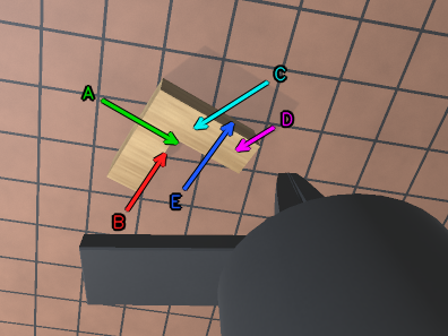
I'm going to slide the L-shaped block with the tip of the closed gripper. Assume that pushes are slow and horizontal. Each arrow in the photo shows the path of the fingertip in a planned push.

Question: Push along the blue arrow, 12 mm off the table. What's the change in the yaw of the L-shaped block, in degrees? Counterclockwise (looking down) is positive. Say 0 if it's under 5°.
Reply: 30
